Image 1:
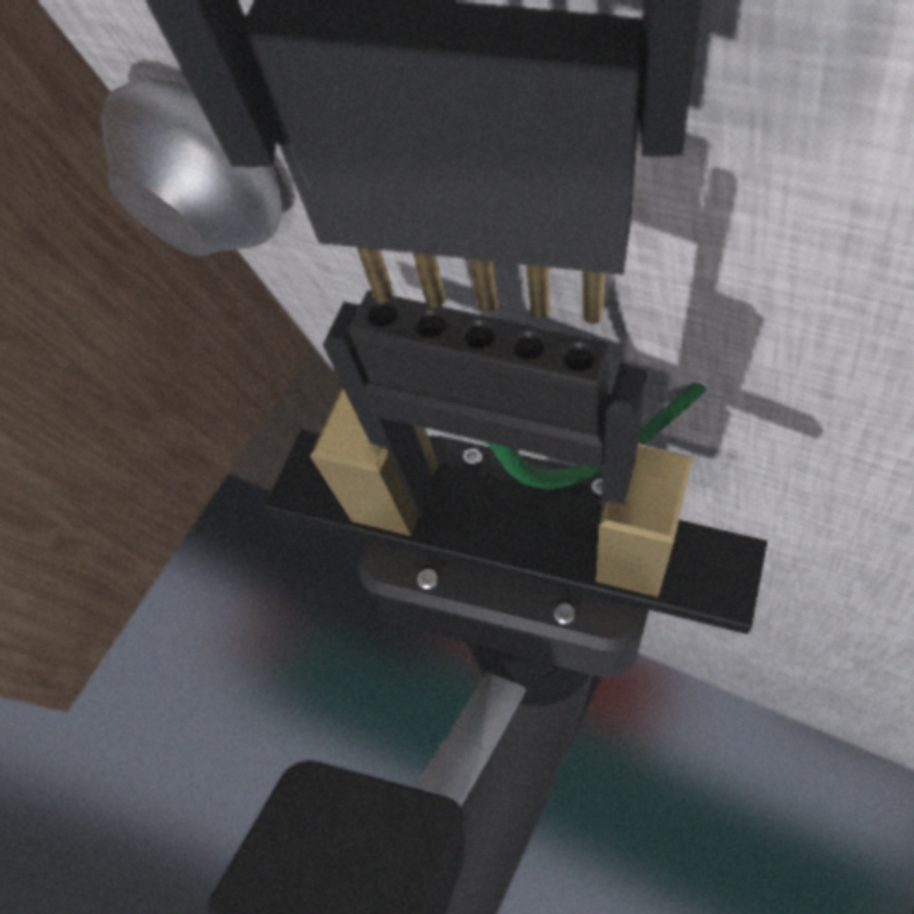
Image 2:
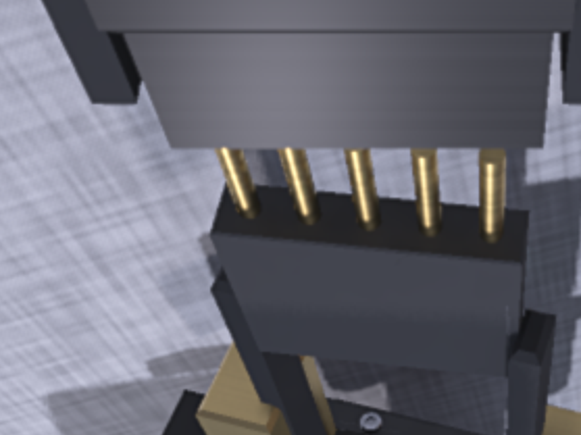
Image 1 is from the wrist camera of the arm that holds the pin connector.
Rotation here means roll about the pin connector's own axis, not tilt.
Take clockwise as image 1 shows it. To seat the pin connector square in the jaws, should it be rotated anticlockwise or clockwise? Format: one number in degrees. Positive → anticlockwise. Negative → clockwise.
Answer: 9

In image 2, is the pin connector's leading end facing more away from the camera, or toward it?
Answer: toward

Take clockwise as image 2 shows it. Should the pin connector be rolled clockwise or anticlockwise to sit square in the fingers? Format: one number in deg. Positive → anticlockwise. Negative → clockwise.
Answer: -9

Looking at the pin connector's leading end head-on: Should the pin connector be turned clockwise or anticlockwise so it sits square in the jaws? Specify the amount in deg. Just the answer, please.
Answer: clockwise, 9°
